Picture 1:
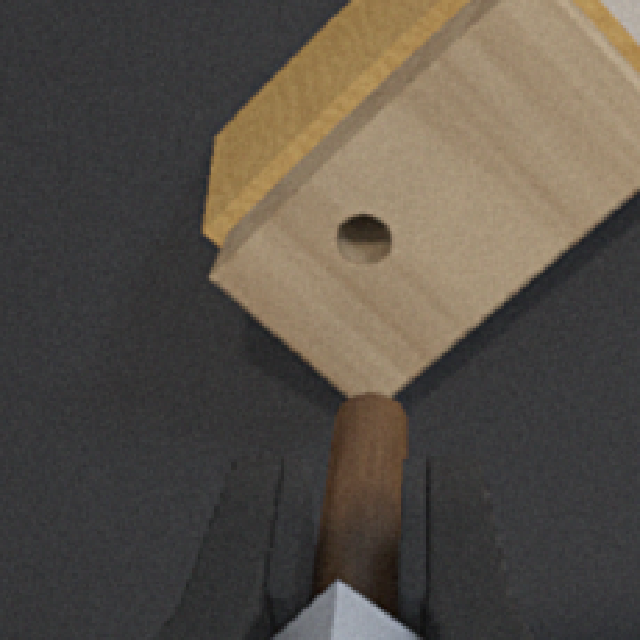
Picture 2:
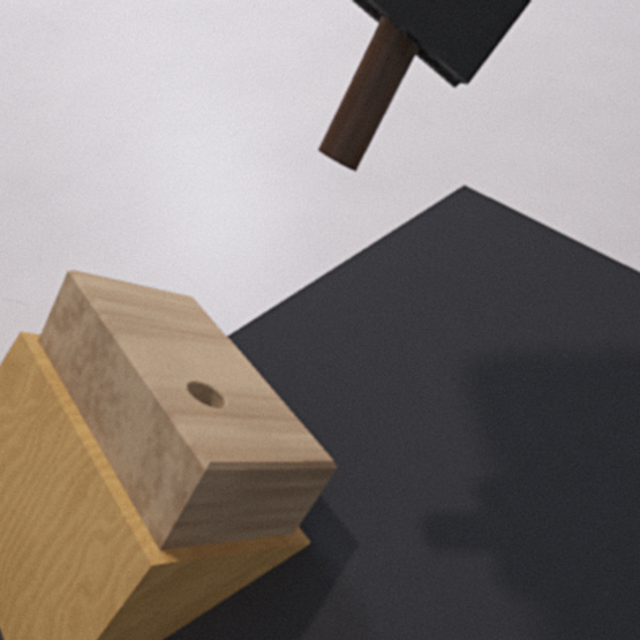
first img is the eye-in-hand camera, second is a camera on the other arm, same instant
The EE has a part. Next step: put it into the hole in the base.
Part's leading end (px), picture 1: (371, 425)
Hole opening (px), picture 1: (363, 241)
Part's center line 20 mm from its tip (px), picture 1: (361, 533)
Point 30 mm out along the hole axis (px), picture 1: (351, 336)
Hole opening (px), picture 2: (207, 394)
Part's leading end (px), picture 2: (336, 160)
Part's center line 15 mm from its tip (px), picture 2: (378, 77)
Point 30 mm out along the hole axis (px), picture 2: (279, 262)
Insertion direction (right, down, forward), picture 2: [-0.51, 0.79, 0.34]
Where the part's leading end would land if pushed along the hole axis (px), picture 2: (211, 388)
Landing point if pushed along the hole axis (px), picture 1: (385, 242)

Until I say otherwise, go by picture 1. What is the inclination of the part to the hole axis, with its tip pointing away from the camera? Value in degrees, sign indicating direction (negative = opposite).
2

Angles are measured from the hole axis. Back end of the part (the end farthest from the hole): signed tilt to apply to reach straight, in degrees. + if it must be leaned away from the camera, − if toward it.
2°

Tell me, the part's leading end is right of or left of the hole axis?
Right

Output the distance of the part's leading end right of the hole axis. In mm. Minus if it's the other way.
3.2
